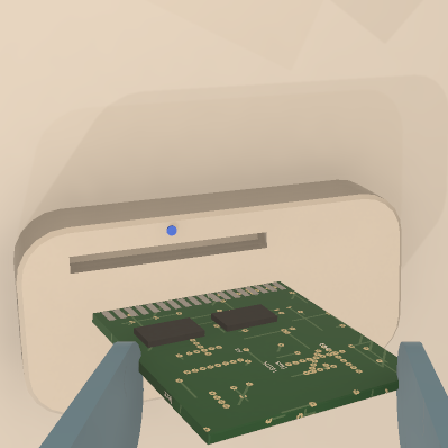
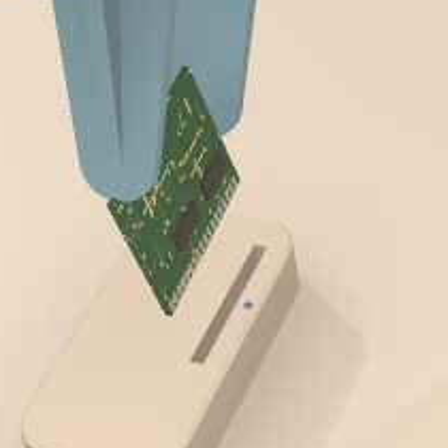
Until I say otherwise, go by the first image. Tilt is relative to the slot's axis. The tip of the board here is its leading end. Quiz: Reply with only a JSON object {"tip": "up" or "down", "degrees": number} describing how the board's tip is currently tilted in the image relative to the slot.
{"tip": "up", "degrees": 3}
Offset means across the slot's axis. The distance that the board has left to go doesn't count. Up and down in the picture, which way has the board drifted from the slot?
Down
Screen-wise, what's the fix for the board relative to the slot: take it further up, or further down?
Take it further up on the screen.
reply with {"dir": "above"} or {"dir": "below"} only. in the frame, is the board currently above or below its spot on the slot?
{"dir": "below"}
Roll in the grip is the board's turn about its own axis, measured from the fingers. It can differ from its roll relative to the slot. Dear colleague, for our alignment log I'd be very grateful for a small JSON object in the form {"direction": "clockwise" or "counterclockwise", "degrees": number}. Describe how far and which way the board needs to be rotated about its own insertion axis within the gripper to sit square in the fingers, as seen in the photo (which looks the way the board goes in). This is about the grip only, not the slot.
{"direction": "counterclockwise", "degrees": 6}
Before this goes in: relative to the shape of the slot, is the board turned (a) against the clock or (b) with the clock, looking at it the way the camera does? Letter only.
b
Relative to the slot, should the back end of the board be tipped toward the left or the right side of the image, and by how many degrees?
Toward the left side, 14 degrees
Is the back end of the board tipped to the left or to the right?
right
